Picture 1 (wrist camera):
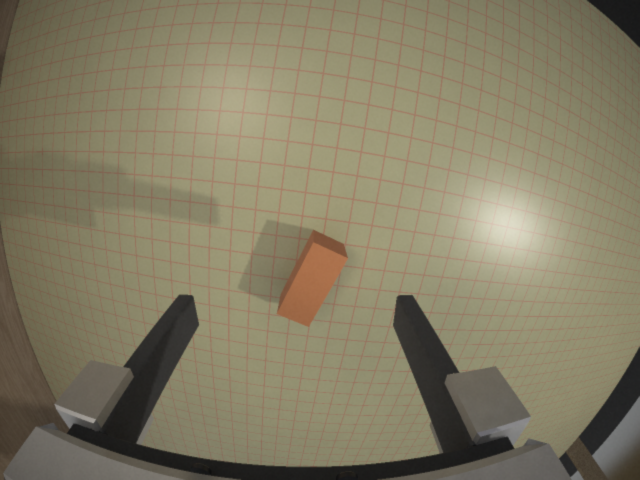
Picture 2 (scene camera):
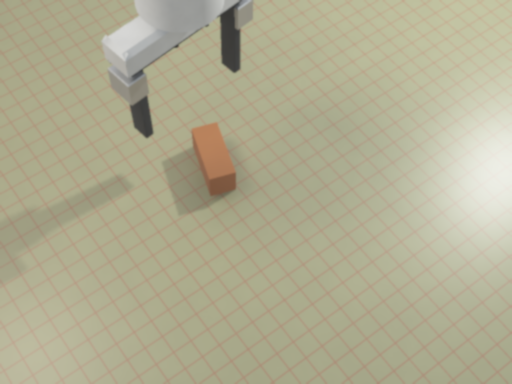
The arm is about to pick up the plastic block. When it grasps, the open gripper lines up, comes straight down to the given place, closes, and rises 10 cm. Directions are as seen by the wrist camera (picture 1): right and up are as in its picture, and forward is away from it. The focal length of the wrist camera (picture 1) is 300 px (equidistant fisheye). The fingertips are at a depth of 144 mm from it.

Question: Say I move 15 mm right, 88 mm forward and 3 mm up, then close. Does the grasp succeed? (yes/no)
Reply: yes

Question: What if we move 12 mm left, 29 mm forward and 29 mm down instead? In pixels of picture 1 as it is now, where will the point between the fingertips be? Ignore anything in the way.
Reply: (279, 346)

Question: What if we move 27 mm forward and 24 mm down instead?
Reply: (298, 340)

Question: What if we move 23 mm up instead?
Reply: (293, 266)

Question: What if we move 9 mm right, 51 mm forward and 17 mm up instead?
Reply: (313, 269)
